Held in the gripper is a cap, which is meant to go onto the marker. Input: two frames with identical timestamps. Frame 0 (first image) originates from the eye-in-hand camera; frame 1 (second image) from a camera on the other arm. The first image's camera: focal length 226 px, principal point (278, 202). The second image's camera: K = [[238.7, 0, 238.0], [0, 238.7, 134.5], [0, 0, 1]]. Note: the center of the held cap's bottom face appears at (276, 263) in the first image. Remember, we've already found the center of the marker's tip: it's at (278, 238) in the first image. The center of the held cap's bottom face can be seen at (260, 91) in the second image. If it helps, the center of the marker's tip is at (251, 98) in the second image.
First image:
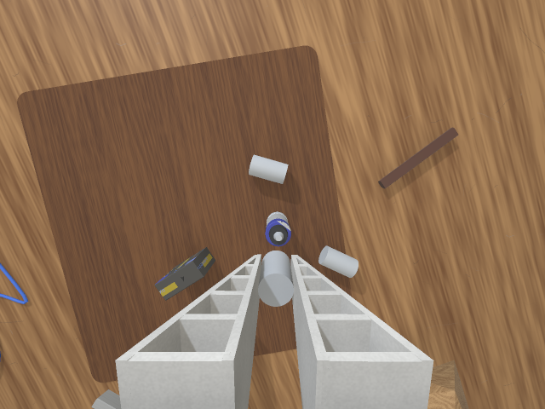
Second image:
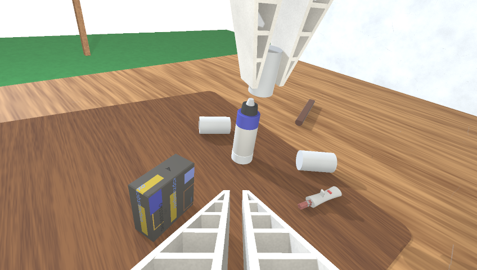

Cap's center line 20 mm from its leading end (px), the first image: (275, 278)
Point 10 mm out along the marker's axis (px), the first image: (279, 242)
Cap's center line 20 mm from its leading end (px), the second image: (265, 65)
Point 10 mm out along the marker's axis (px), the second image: (253, 87)
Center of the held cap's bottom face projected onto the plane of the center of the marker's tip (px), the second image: (257, 106)
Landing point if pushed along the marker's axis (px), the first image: (275, 257)

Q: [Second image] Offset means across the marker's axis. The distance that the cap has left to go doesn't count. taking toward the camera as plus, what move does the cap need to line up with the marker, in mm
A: -12.6 mm

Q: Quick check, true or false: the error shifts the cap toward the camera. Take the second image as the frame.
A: True

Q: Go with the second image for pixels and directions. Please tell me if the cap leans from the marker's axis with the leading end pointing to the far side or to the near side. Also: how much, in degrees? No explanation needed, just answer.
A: 3.5° to the far side

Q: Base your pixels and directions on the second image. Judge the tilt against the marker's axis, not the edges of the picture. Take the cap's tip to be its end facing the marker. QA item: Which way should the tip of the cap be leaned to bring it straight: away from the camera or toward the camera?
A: The tip should be leaned 3.5° toward the camera.

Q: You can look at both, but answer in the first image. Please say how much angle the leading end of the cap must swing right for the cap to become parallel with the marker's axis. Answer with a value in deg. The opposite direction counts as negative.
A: -1.2
